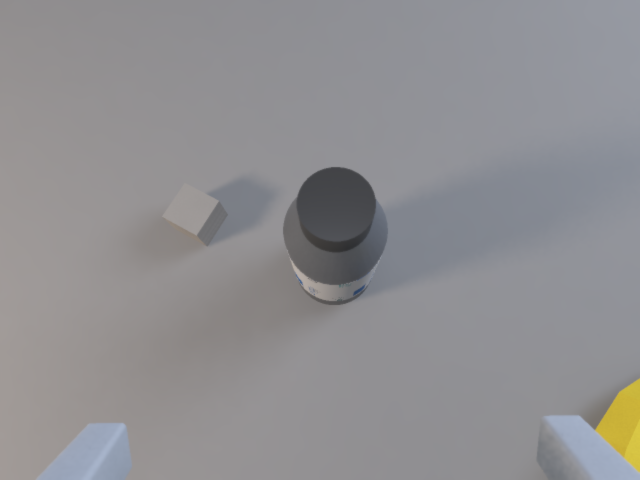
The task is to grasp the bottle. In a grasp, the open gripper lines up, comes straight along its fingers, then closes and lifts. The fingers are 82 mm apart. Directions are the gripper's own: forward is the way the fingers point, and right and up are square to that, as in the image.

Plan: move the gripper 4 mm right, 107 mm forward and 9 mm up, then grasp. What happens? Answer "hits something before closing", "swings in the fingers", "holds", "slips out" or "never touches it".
holds

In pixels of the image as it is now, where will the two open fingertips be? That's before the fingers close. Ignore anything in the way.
[240, 259] and [433, 254]

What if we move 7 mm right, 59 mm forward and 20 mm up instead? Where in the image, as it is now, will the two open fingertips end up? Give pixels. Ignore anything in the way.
[221, 265] and [480, 259]

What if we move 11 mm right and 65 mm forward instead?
[240, 317] and [482, 312]

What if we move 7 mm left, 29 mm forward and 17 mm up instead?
[143, 314] and [464, 307]
